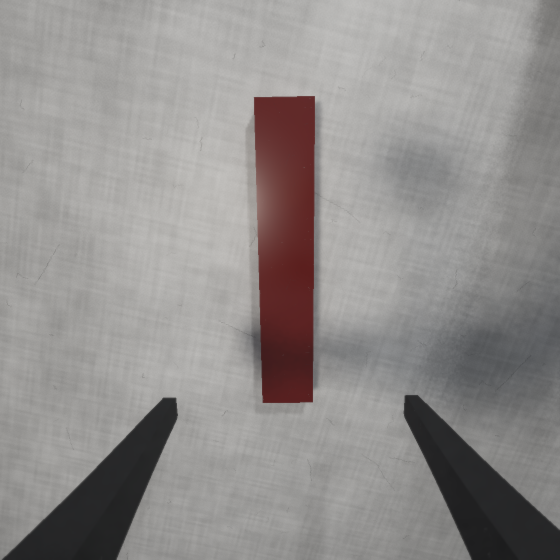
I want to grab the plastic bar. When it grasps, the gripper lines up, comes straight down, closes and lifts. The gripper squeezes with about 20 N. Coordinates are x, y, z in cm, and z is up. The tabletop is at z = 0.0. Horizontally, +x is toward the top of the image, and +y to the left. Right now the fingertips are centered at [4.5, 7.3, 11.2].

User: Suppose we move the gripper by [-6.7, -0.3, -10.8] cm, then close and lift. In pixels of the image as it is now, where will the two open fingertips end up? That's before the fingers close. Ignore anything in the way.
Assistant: [224, 405] and [359, 403]

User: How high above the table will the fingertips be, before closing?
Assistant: 0.4 cm

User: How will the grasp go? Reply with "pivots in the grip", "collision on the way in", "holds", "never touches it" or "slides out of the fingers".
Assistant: never touches it
